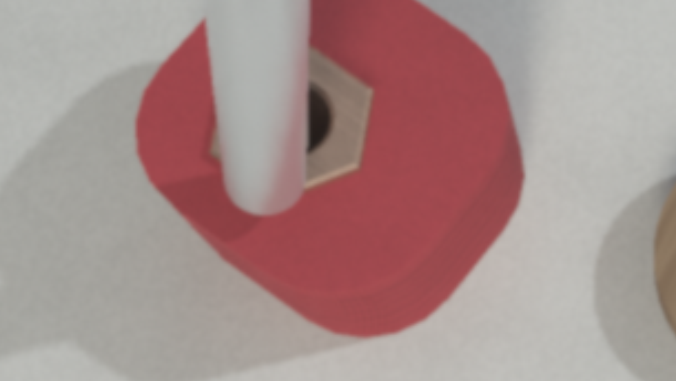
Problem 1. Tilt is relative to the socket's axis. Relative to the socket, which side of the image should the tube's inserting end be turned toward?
Right
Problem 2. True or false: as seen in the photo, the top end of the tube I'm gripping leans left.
False
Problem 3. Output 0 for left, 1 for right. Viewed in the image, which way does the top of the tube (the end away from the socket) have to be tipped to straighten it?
0
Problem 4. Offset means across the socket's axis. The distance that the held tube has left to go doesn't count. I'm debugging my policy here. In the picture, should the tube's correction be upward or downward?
Upward
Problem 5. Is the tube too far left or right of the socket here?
left
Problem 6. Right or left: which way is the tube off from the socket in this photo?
It's off to the left.
